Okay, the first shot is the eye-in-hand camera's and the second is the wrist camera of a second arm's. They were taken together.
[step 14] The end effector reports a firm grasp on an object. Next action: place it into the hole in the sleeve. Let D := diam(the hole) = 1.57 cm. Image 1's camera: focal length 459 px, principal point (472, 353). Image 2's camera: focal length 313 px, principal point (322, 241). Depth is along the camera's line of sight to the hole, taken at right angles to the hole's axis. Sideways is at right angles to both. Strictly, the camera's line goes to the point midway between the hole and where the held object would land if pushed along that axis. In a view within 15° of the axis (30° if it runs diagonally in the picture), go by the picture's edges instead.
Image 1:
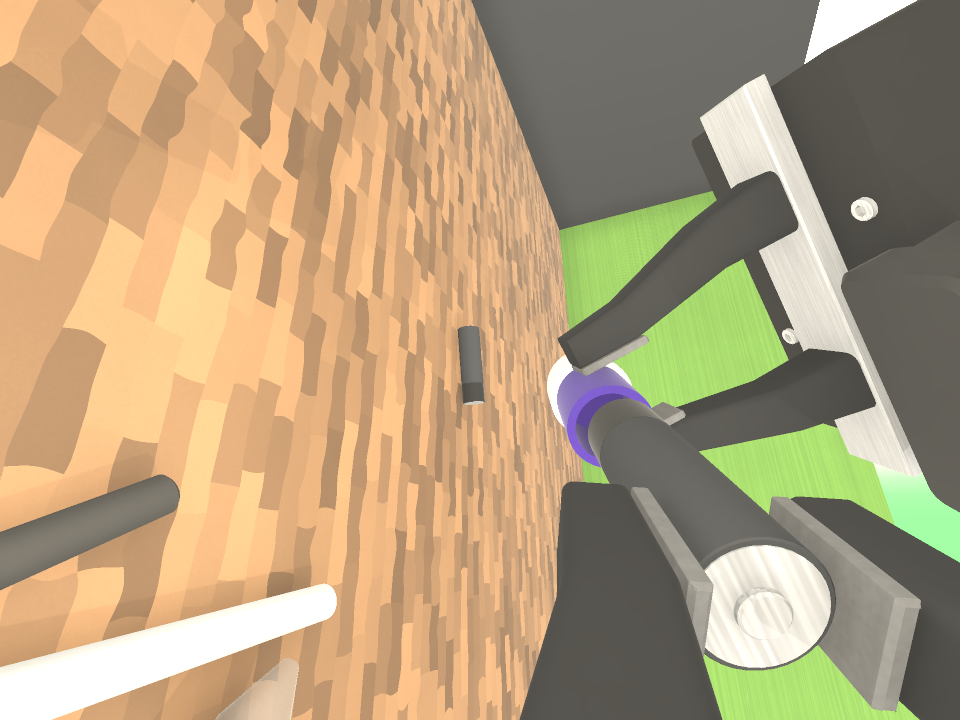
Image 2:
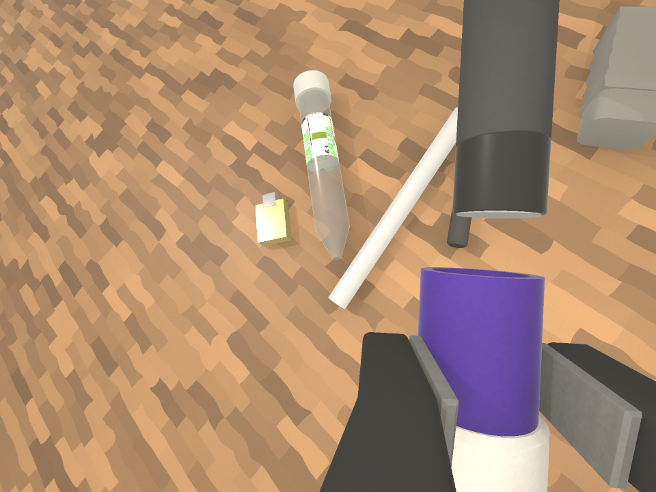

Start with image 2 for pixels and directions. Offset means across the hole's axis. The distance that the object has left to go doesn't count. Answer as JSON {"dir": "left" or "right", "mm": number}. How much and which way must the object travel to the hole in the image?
{"dir": "left", "mm": 2.5}

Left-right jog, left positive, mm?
2.5 mm
